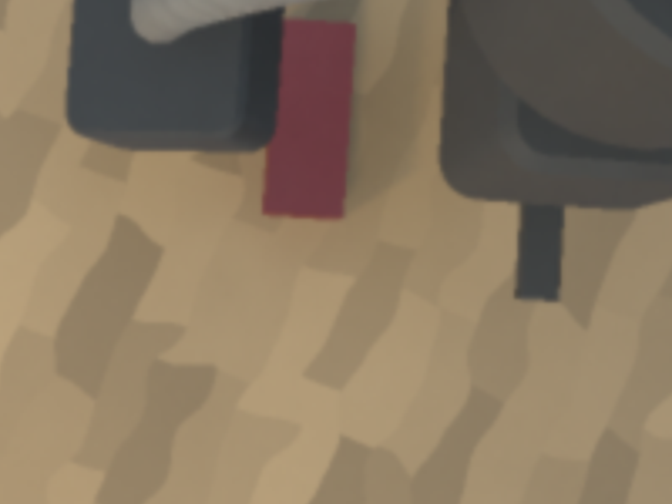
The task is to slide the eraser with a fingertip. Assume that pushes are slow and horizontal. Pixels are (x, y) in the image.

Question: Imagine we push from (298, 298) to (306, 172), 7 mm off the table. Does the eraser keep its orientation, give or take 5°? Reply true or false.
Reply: true
